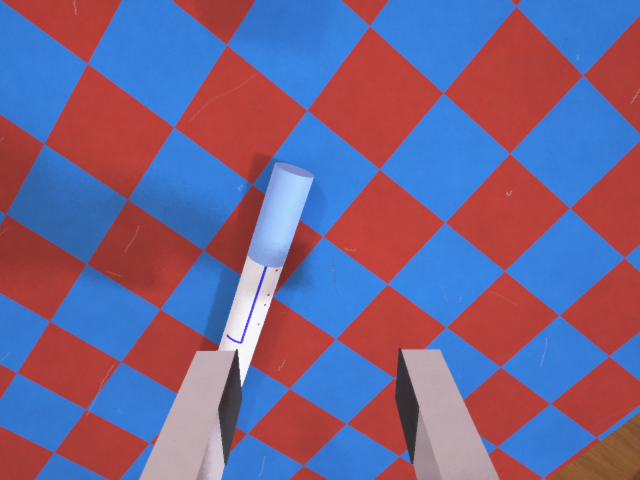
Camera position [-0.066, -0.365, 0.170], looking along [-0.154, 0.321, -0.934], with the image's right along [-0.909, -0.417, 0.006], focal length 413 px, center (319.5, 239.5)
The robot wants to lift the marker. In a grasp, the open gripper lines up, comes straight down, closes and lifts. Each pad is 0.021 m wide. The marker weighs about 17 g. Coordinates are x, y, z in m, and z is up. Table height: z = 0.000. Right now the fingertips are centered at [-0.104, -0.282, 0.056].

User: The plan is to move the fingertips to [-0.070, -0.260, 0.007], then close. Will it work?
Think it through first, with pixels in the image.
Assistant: Open fingertips: [171, 313] and [288, 312]
Their height above the table: 0.007 m
Way in: clear.
The fingers overlap it by 0.009 m from their tips.
Width at the pads: 0.021 m
Once gripped, the pads press on it head-on.
Weight: about 17 g
Center of mass: [247, 315], 0.000 m horizontally from the middle of where it's gripped
The pads can hold that.
Answer: Yes

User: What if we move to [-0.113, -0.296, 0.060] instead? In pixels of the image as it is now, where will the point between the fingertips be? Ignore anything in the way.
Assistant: [363, 358]

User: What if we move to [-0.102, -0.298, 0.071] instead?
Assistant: [336, 364]
